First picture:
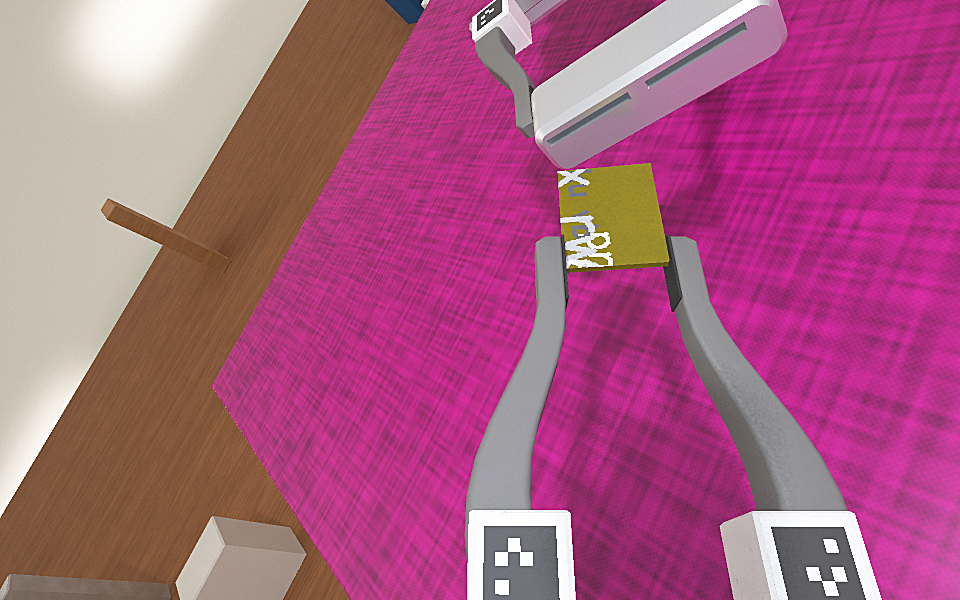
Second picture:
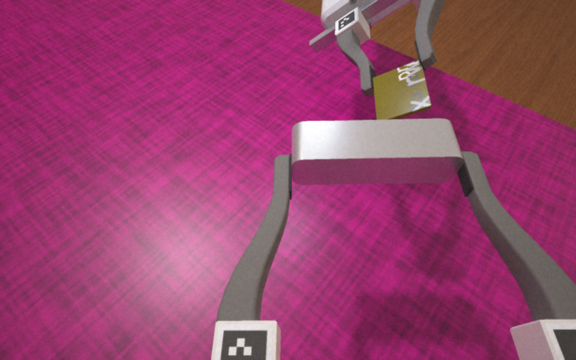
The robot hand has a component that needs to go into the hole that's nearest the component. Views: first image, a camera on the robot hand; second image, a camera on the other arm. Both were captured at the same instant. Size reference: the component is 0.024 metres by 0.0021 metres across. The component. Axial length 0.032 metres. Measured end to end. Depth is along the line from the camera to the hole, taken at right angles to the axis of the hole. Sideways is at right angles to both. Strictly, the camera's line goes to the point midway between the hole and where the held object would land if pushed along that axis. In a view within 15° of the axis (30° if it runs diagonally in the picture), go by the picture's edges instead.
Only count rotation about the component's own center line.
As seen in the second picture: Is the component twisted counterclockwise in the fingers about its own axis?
no
